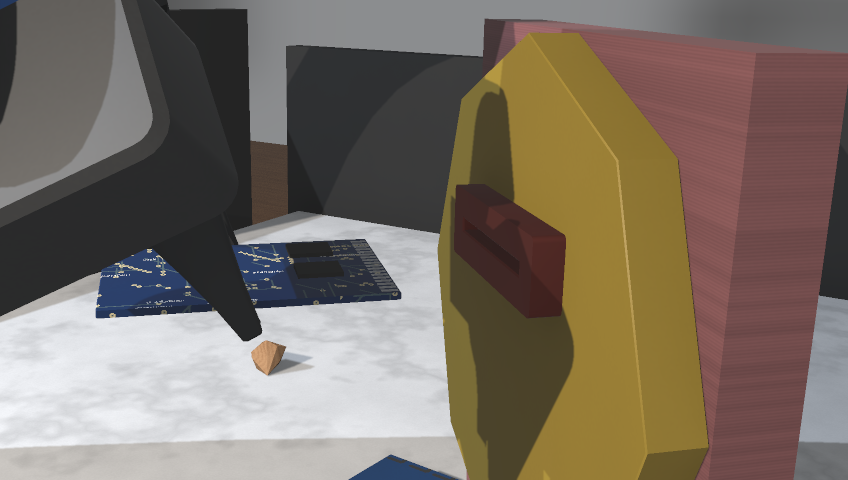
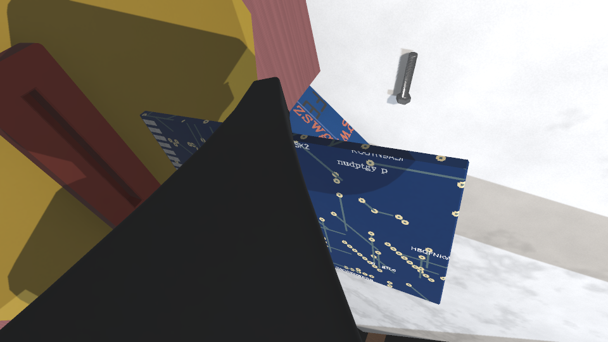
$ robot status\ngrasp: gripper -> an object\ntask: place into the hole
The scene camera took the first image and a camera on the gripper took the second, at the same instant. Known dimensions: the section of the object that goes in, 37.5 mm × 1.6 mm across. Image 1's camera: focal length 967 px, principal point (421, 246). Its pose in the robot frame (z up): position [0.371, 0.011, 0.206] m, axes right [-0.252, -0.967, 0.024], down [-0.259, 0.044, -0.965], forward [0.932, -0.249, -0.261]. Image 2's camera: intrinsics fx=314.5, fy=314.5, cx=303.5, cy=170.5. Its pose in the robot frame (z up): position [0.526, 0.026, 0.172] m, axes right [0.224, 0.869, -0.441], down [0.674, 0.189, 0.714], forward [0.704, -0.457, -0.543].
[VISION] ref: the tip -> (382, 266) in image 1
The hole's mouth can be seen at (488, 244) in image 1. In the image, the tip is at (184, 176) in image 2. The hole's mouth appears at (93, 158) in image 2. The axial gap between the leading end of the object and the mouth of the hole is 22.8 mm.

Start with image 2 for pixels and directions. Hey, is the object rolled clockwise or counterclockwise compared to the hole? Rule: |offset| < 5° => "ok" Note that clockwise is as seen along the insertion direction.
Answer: ok

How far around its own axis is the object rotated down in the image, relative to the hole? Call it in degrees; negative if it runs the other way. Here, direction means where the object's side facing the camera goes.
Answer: -3

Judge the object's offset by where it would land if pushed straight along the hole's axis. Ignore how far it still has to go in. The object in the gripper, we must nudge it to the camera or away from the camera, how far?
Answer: To the camera, 8.6 mm.

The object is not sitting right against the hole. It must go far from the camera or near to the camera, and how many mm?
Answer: Near to the camera, by 8.6 mm.

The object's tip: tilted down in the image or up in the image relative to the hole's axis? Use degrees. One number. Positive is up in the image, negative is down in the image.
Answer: 0

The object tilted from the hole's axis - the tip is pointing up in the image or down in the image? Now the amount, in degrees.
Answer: 0°

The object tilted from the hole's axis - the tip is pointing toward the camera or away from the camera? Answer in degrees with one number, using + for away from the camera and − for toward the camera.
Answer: 0
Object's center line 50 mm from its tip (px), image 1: (151, 279)
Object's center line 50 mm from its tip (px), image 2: (385, 232)
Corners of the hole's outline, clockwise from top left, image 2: (23, 97), (36, 89), (142, 200), (135, 207)
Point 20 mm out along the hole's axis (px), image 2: (144, 173)
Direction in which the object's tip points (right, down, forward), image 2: [-0.87, -0.18, 0.46]
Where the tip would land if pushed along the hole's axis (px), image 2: (127, 160)
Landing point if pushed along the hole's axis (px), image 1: (478, 261)

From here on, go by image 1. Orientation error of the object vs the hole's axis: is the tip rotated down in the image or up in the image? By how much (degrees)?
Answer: 0°

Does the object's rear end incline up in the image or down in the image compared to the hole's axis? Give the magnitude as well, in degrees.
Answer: 0°
